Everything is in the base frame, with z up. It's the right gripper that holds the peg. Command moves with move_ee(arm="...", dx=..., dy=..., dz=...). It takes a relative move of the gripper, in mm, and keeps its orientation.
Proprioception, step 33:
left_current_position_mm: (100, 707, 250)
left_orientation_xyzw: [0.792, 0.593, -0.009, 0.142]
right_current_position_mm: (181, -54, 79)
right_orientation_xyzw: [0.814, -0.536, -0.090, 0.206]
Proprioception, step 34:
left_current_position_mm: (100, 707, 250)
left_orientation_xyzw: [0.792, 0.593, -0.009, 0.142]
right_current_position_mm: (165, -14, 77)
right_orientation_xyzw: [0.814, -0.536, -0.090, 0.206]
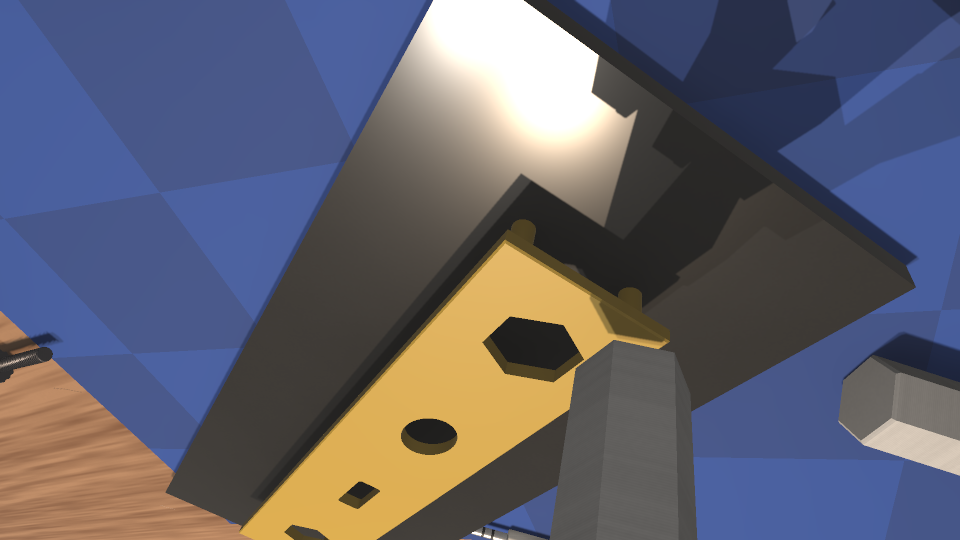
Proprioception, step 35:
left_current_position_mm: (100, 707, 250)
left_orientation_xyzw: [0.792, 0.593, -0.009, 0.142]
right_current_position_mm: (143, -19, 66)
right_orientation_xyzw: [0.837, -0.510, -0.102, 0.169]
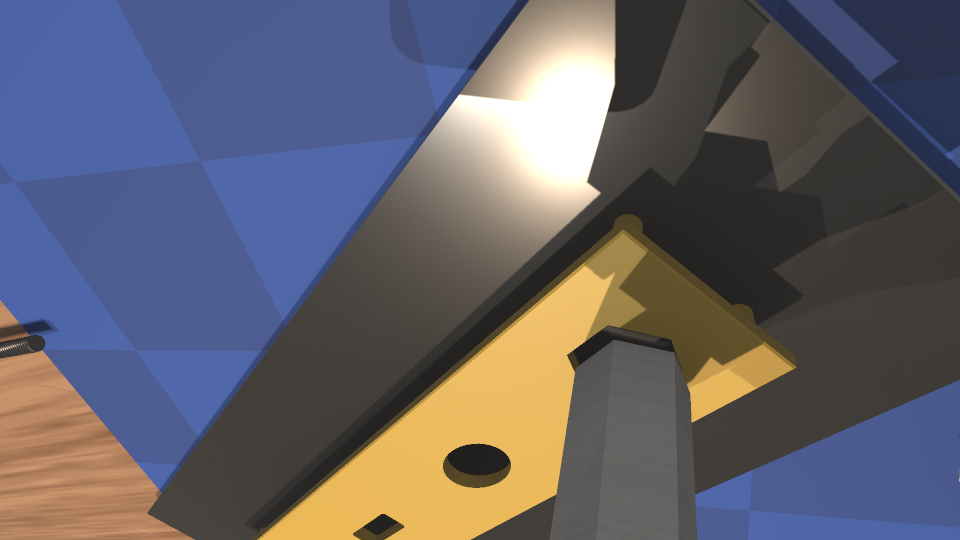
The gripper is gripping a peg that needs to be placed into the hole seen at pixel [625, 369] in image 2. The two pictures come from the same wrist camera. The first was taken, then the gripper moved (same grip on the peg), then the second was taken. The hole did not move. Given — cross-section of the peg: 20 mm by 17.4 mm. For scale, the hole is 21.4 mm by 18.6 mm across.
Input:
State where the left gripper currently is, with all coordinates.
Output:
(100, 707, 250)
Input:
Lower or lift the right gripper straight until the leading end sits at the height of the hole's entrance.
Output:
move_ee(arm="right", dx=0, dy=0, dz=-2)
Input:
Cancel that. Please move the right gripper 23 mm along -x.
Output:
move_ee(arm="right", dx=-23, dy=0, dz=0)
